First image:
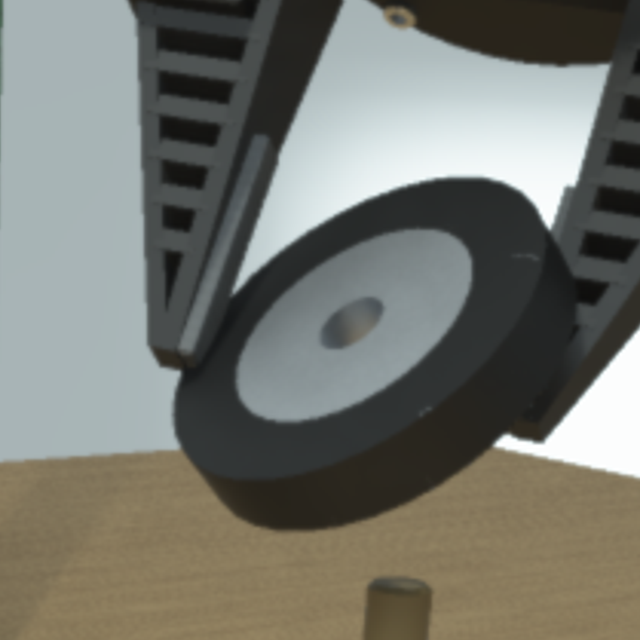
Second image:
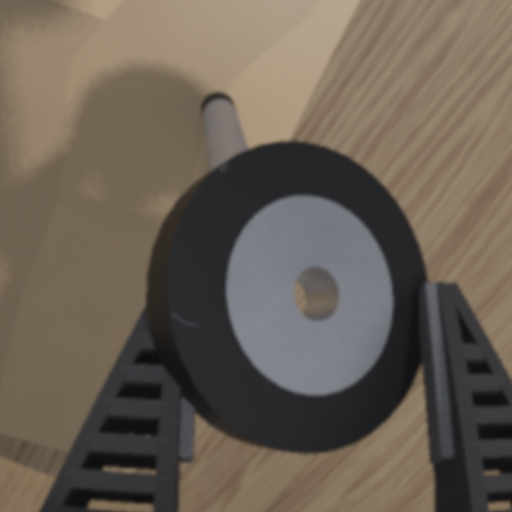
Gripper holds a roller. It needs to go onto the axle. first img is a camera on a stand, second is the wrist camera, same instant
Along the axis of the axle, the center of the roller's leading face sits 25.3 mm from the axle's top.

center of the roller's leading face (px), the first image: (388, 381)
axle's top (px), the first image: (400, 582)
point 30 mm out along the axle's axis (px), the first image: (421, 344)
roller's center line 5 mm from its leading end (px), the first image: (369, 352)
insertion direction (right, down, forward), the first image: [-0.05, 0.94, 0.33]
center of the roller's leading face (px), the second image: (284, 300)
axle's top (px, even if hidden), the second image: (248, 238)
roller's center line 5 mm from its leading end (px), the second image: (300, 297)
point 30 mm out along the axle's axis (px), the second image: (268, 321)
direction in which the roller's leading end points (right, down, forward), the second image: [-0.51, 0.13, 0.85]
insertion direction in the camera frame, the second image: [-0.15, -0.51, 0.85]
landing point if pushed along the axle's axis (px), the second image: (265, 234)
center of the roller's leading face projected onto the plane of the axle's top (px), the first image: (372, 580)

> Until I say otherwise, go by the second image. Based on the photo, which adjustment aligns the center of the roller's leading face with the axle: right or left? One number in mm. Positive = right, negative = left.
-4

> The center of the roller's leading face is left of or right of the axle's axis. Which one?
right

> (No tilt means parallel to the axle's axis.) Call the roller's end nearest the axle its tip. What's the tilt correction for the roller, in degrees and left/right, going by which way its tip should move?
31.4° right

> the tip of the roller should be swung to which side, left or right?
right

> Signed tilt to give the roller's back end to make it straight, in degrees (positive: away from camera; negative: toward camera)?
+31.7°

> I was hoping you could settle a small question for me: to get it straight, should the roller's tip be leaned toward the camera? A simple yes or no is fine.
Yes

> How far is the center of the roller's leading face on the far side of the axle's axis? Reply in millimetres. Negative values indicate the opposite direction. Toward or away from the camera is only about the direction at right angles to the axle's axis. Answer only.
0

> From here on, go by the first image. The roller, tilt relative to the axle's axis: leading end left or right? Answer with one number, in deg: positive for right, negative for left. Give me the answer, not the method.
30.9
